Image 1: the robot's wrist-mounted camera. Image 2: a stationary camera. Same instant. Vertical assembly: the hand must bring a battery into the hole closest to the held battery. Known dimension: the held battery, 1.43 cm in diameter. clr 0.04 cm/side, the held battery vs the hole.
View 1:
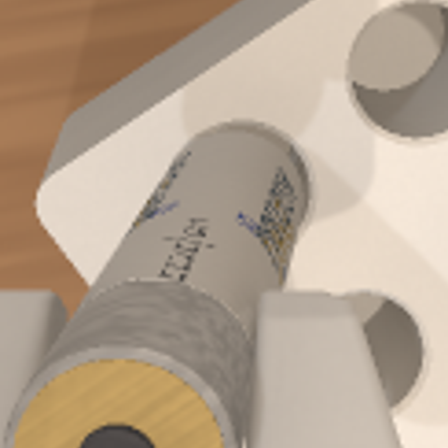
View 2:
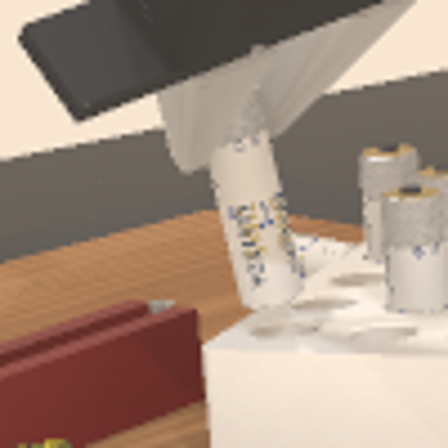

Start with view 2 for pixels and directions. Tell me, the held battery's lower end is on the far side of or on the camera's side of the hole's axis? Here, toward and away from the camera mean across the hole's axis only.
far side
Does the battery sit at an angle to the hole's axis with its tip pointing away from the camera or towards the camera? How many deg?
away, 6°
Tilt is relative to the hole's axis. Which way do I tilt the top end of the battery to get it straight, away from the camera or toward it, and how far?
Away from the camera, 6 degrees
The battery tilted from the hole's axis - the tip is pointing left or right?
right
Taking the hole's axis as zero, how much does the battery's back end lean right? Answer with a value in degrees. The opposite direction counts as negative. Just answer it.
-8
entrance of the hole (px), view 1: (240, 195)
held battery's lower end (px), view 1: (233, 198)
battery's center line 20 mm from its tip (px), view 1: (200, 273)
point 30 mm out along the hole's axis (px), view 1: (256, 306)
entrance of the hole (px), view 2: (284, 329)
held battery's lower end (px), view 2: (273, 297)
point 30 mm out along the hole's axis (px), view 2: (273, 197)
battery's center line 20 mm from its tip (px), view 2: (253, 213)
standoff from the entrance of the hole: 7.2 mm
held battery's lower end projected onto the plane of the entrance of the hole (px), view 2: (276, 328)
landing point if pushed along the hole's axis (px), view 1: (231, 177)
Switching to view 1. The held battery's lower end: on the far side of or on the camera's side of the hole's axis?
camera's side
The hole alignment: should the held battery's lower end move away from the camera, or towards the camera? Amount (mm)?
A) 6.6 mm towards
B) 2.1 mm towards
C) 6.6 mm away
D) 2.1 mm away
D
